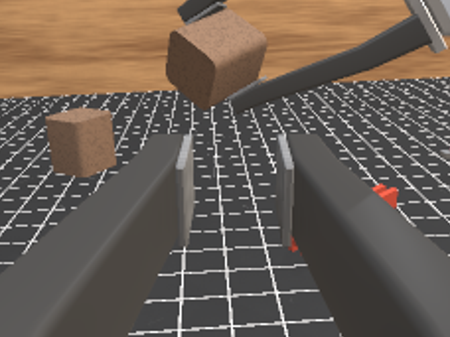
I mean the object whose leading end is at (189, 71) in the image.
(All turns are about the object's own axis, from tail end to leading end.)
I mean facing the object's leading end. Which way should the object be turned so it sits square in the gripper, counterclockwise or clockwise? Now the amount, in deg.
Clockwise, 32°
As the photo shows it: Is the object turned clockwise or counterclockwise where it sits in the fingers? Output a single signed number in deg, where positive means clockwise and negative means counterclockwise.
-32
